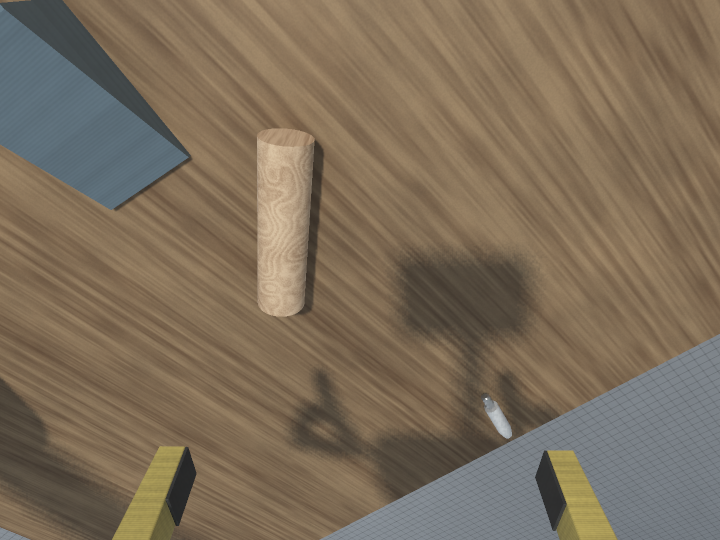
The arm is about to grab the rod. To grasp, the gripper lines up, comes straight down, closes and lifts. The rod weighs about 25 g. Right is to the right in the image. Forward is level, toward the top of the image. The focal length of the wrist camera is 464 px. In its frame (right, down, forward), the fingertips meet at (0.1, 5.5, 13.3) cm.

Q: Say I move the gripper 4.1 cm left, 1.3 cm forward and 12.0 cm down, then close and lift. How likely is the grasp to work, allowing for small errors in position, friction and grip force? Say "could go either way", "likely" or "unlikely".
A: likely

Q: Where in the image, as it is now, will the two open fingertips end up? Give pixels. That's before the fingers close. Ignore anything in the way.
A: (181, 226) and (383, 227)

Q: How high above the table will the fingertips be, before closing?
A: 0.8 cm

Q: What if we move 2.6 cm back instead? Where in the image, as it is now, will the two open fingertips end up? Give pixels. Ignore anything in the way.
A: (208, 510) and (522, 514)

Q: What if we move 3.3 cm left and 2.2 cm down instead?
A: (114, 400) and (417, 403)

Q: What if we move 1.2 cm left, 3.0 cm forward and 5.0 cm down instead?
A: (188, 277) and (478, 278)
